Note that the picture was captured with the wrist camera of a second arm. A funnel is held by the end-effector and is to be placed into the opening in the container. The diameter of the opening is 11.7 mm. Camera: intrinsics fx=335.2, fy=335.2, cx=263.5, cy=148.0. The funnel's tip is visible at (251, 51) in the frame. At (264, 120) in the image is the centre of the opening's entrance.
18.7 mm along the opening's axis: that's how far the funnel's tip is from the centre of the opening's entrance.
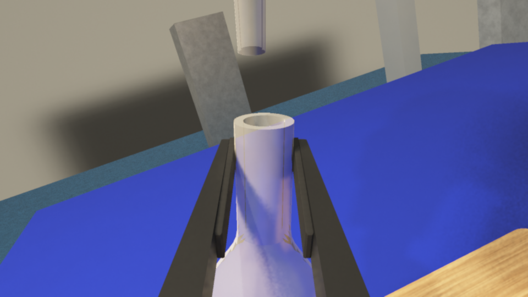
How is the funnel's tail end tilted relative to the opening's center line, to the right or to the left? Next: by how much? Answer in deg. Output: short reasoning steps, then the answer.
Tip at (251, 51)
10 mm back along its center line: (250, 8)
If it were straight, that would be at (251, 8)
The difference has a component of 0.9 px to the left
At about 4.24 px/mm, that's 0.9 / 4.24 = 0.2 mm
Its tail end leans asin(0.2 / 10) = 1° that way, so its tip points to the right
So: 1 degree left

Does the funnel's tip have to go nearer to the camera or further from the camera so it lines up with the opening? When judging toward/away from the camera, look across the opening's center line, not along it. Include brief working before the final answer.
Tip at (251, 51), opening at (264, 120)
Gap along the axis ≈ 18.7 mm
Pushed straight in, it lands at (252, 124)
Its miss has a component of 3.9 px nearer to the camera
Scale that way ≈ 1.01 px/mm
Offset = 3.9 / 1.01 = 3.9 mm
So: Further

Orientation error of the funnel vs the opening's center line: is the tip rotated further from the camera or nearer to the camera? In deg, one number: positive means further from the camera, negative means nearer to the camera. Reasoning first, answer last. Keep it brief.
If it were straight, the funnel would be seen about 86° from end-on
It's seen about 76° from end-on
Its tail end leans 86 - 76 = 10° nearer to the camera, so its tip points further from the camera
So: 10

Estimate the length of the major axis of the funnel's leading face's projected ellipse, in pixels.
28

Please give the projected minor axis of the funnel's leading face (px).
7

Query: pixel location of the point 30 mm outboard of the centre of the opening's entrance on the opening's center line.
(264, 3)

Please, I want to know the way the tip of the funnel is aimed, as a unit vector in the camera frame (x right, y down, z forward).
[0.02, 0.87, 0.50]

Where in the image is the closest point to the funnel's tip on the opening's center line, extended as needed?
(264, 50)
